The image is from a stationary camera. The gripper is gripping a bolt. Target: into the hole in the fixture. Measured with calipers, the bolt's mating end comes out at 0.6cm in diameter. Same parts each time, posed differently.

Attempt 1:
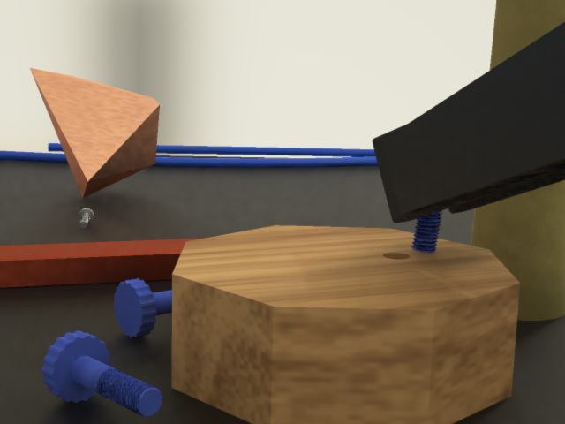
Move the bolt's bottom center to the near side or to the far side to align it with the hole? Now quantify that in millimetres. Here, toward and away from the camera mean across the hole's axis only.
3.7 mm to the near side

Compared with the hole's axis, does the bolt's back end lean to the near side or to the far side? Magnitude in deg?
1.9° to the far side

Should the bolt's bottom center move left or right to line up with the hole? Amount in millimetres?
6.2 mm left

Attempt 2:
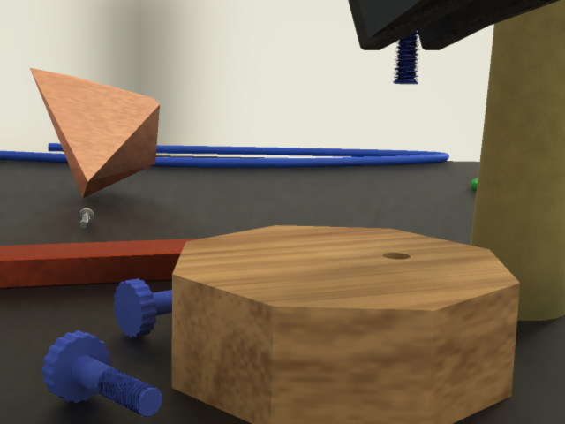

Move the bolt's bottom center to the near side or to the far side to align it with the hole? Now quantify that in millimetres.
0.0 mm

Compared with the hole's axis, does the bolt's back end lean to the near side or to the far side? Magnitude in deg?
0.0°

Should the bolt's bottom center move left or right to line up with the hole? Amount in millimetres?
0.0 mm

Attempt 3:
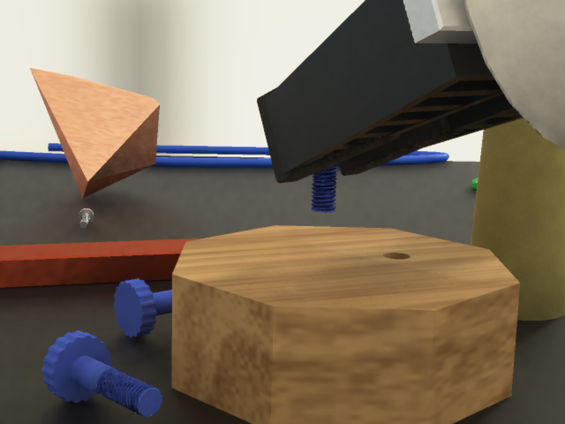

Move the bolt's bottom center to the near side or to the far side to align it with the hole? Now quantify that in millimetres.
0.8 mm to the near side

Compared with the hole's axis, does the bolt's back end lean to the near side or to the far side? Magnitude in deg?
0.0°

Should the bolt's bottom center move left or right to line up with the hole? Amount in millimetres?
17.7 mm right

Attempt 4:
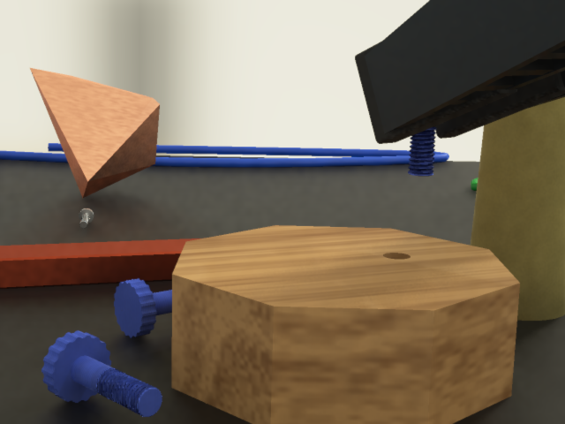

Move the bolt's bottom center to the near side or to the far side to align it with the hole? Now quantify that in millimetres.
4.4 mm to the far side

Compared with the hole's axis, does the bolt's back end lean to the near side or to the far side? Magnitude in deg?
1.2° to the near side

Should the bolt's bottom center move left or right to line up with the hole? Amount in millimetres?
4.5 mm left

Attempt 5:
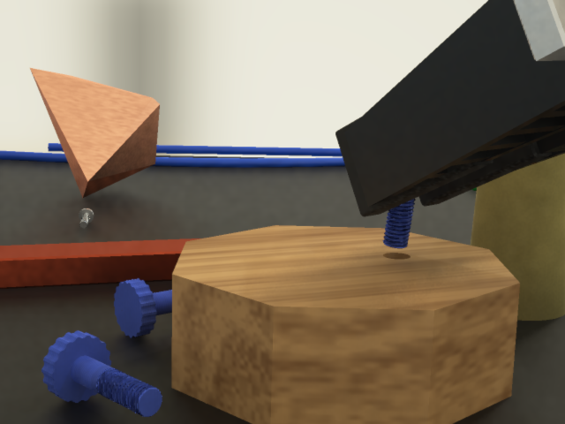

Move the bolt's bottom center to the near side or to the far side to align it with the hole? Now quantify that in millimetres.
2.0 mm to the far side

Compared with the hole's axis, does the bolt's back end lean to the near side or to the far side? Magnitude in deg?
6.0° to the near side

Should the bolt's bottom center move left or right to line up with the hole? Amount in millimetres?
0.5 mm right

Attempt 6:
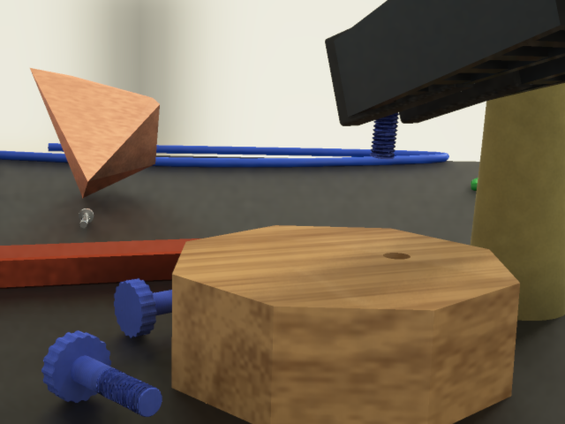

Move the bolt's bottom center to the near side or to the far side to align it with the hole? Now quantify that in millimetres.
3.9 mm to the near side

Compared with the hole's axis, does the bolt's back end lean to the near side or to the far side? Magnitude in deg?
2.0° to the near side

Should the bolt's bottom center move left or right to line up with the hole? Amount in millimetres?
4.6 mm right

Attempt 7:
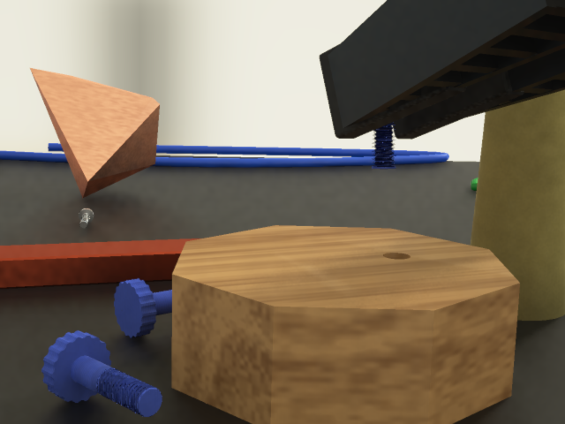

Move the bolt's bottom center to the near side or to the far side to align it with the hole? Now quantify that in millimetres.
4.6 mm to the near side

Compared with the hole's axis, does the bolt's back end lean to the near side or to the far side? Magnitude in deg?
6.7° to the far side

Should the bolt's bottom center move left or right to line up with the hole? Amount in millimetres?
4.1 mm right

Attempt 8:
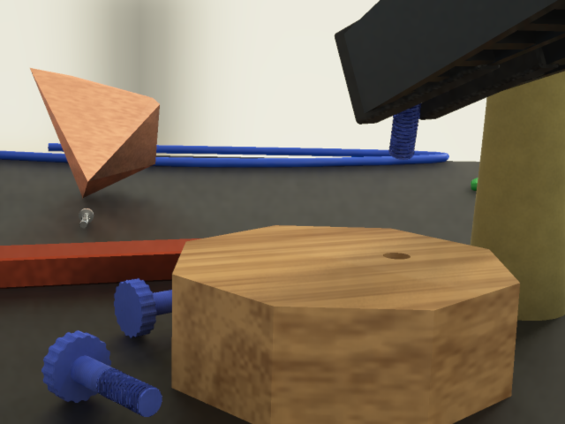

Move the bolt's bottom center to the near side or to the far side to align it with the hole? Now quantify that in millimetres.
2.7 mm to the far side

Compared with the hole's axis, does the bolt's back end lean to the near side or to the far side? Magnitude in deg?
21.6° to the near side

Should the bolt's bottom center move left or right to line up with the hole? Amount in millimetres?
0.2 mm right
